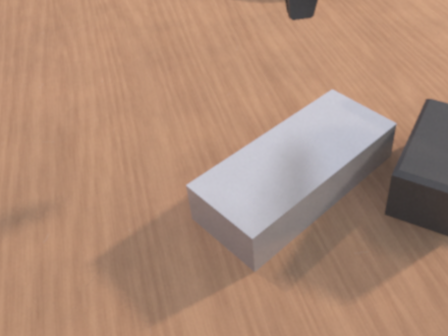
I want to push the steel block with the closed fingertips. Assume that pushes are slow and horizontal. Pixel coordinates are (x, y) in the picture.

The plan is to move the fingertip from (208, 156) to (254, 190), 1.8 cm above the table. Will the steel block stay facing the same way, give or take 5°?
No
